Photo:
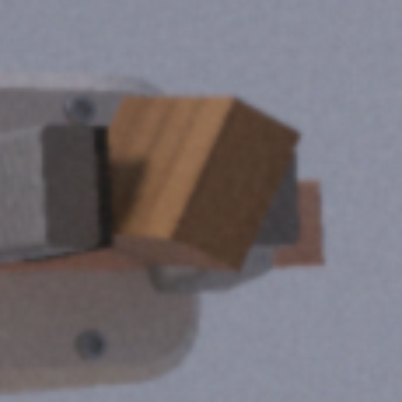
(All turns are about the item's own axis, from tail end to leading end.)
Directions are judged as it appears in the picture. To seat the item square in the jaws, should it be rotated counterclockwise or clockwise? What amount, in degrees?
25.7 degrees counterclockwise
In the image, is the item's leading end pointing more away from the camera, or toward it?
toward
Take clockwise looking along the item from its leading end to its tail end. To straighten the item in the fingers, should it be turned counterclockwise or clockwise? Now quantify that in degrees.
25.7 degrees counterclockwise
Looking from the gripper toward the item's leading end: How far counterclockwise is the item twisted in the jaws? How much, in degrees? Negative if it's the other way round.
25.7
